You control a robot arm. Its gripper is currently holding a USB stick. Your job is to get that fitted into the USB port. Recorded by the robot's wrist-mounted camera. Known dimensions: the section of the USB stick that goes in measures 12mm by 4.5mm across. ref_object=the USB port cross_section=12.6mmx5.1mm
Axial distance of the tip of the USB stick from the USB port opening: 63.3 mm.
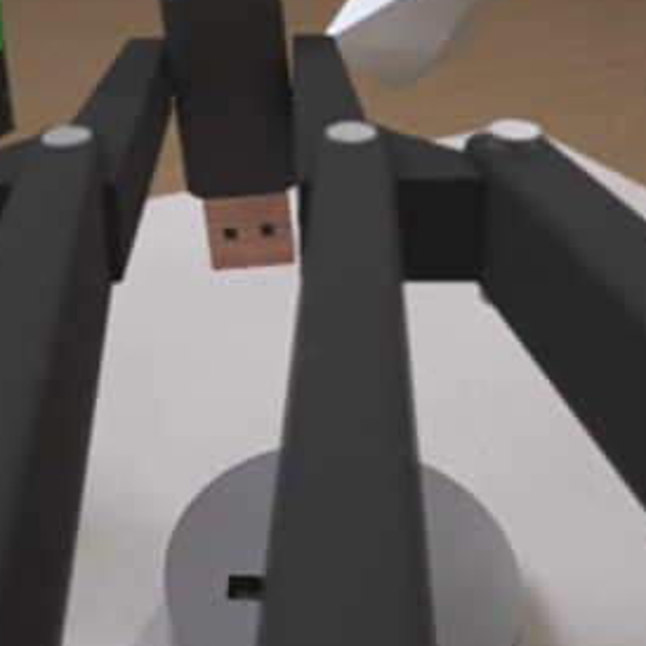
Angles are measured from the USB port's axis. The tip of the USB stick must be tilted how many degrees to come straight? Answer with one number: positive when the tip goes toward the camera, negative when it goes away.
-4°
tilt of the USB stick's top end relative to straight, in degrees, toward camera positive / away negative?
-4°
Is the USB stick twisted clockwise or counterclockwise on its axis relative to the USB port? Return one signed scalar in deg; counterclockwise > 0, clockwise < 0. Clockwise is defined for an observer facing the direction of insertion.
3
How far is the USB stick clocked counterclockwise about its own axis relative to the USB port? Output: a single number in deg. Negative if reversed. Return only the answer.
3
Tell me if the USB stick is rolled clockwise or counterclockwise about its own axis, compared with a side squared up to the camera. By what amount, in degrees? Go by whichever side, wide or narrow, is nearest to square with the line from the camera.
5 deg clockwise
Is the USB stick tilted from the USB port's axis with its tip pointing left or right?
right
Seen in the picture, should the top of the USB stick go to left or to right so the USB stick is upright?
right
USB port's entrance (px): (264, 588)
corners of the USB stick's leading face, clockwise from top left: (214, 258), (295, 251), (295, 264), (211, 272)
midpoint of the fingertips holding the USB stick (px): (231, 73)
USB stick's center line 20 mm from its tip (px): (237, 130)
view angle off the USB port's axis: 43 deg
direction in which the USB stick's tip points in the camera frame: [0.12, 0.95, 0.27]
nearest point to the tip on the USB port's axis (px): (254, 257)
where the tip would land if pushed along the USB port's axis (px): (264, 593)
